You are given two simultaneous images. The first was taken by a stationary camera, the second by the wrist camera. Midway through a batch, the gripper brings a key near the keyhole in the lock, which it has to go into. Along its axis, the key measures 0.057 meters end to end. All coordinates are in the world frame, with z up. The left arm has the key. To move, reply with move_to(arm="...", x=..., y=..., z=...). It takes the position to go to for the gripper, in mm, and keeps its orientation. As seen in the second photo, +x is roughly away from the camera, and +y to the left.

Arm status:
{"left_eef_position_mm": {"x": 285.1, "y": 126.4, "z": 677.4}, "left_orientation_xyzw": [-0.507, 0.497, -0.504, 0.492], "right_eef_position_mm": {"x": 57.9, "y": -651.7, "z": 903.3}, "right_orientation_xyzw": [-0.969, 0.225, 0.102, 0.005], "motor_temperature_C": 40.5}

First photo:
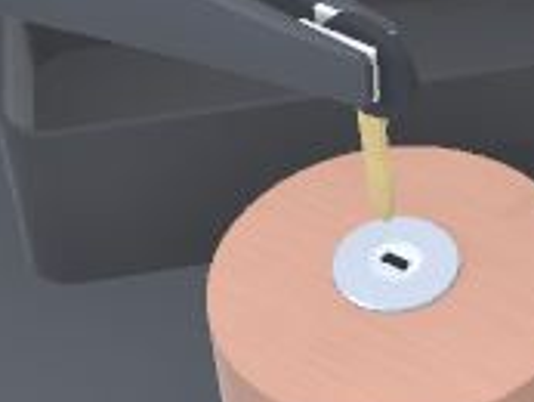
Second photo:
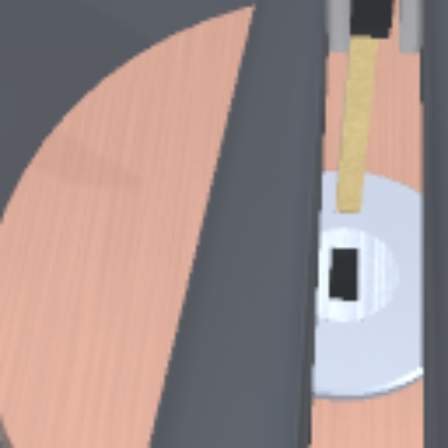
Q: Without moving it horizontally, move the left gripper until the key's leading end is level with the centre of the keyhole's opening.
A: move_to(arm="left", x=285.1, y=126.4, z=664.4)

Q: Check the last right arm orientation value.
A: [-0.969, 0.225, 0.102, 0.005]
